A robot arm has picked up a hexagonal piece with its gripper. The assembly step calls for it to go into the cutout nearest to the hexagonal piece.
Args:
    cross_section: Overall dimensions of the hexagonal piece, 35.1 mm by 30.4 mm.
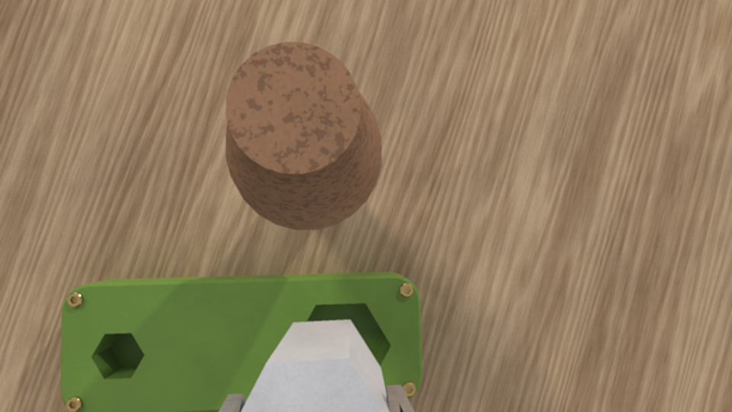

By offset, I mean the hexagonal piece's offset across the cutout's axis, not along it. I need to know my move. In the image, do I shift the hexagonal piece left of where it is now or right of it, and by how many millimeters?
Right of it, 6.3 mm

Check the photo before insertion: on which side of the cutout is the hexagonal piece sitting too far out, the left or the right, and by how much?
The left, 6.3 mm

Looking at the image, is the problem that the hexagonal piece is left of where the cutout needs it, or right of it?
It's left of it.

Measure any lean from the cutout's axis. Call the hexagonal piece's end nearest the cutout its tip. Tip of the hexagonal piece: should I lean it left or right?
Left.

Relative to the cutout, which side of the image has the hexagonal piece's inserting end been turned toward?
Right
